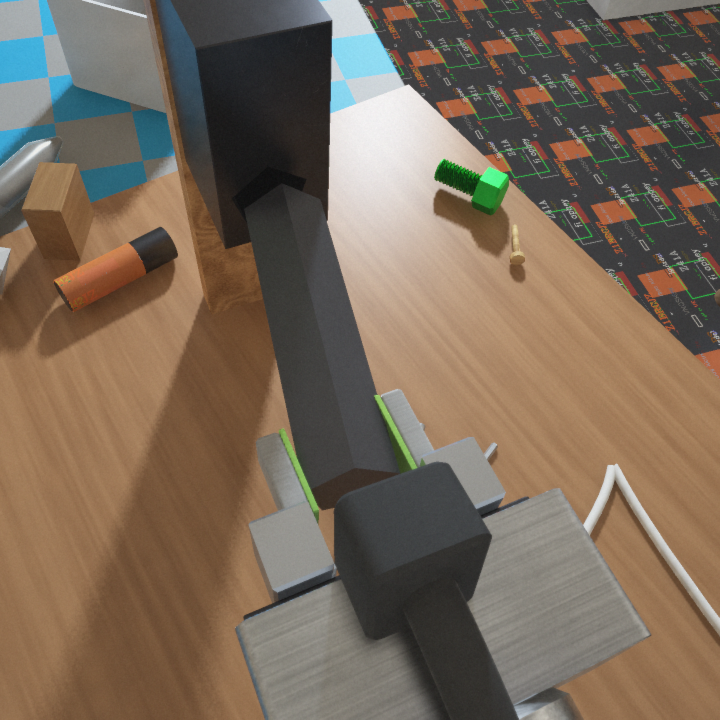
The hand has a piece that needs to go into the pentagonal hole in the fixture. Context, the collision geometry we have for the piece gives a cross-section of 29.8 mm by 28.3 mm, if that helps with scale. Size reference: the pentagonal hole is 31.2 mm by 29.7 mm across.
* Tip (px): [283, 213]
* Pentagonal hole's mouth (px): [270, 198]
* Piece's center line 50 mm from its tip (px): [308, 313]
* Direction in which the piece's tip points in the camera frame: [-0.23, -0.82, 0.52]
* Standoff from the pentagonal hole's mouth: 10.1 mm
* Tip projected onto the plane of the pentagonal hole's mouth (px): [274, 196]
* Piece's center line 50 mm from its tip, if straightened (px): [332, 307]
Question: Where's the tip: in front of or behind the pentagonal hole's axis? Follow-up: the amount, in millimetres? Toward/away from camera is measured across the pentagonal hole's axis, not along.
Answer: In front, 0.1 mm
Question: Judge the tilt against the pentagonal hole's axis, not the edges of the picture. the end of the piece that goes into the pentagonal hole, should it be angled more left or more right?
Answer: left
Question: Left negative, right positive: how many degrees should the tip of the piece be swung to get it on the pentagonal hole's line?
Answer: -10°
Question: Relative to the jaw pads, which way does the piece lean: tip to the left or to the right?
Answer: Right
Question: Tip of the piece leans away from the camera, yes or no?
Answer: Yes
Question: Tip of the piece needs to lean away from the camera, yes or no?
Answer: No
